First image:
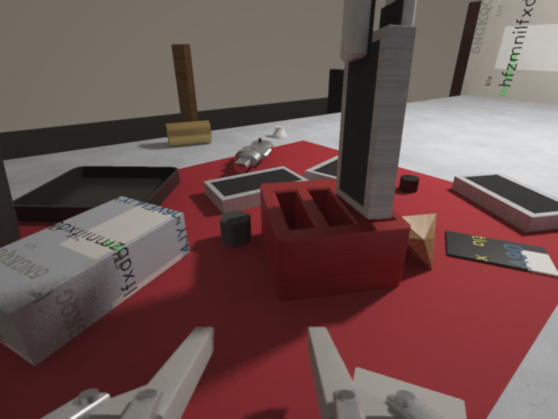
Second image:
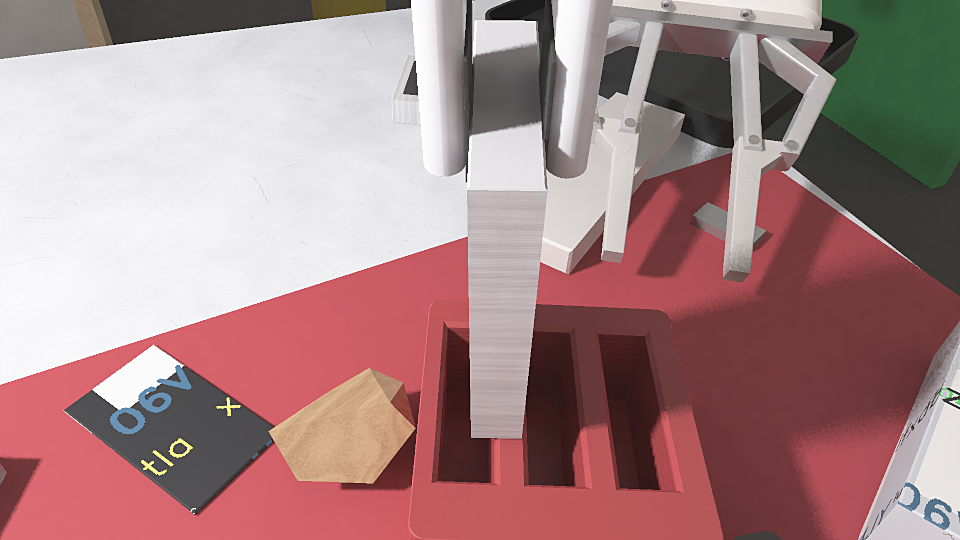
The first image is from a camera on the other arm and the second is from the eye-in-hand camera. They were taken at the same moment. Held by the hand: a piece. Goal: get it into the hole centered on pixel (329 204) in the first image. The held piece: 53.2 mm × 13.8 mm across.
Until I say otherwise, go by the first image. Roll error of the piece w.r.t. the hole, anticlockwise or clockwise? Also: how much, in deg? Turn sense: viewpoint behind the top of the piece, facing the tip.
0.0°

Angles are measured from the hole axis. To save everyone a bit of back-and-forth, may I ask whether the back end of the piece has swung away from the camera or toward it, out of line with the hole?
Away

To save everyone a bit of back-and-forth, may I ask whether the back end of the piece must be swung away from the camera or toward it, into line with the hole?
Toward

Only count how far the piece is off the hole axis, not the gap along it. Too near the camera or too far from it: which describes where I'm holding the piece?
Too near the camera.

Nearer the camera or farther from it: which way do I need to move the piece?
Farther from it.

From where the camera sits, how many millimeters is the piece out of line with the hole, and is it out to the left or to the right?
19.4 mm, to the right

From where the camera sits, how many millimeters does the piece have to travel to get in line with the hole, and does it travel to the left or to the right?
19.4 mm, to the left

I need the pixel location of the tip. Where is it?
(360, 204)

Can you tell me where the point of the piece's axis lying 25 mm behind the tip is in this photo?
(363, 164)

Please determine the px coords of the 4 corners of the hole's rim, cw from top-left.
(307, 189), (327, 187), (355, 222), (330, 225)

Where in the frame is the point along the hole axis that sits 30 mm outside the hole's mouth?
(332, 159)

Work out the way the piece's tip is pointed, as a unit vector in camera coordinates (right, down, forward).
[-0.01, 0.95, 0.32]

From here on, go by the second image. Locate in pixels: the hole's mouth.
(551, 398)

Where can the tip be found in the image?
(496, 356)

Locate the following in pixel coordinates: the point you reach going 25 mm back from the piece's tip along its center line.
(498, 306)

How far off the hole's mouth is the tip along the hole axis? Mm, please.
3.8 mm

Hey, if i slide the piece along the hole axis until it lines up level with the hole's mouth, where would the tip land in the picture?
(495, 364)

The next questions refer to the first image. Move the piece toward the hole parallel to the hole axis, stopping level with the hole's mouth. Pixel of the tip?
(359, 209)
